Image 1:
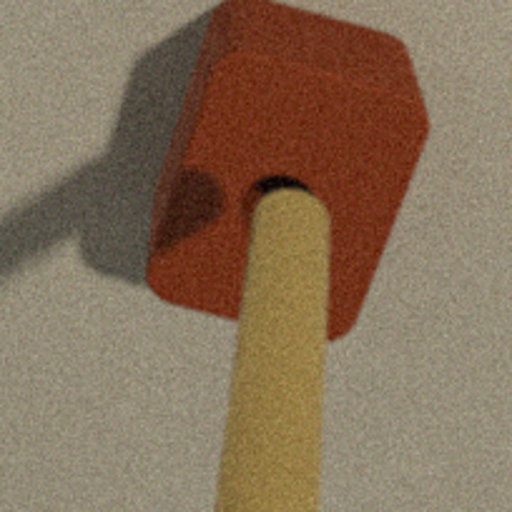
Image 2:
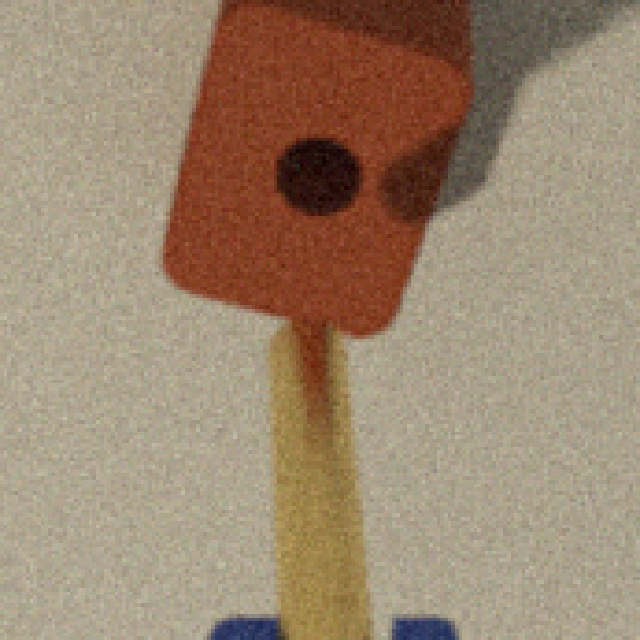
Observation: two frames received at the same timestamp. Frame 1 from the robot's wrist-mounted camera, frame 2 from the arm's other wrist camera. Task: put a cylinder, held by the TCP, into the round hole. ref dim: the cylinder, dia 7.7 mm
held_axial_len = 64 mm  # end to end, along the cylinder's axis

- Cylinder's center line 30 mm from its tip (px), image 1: (272, 442)
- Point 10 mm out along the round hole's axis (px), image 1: (281, 258)
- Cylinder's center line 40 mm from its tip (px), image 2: (324, 612)
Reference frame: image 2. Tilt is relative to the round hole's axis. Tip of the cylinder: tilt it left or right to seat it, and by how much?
Right by 5°
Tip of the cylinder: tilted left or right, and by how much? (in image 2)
Left by 5°
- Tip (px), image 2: (306, 353)
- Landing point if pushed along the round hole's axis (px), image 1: (284, 138)
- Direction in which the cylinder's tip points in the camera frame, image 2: [-0.09, -0.64, 0.76]
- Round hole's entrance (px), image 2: (318, 177)
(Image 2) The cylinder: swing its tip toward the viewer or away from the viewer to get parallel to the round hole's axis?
Toward
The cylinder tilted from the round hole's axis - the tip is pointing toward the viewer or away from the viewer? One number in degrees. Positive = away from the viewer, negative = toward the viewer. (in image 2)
3
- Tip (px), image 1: (290, 223)
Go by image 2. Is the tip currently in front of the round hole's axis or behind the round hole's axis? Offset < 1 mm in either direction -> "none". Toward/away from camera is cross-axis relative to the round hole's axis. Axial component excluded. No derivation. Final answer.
Behind
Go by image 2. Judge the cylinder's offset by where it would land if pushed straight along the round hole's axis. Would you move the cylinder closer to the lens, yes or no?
Yes
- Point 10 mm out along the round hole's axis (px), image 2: (313, 229)
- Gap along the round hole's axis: 18 mm
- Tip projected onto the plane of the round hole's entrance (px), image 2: (315, 255)
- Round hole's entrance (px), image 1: (278, 208)
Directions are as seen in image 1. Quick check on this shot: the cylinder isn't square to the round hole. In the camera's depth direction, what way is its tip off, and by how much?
Toward the camera, 2°
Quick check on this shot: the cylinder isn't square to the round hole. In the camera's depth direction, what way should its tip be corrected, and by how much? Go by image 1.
Away from the camera, 2°
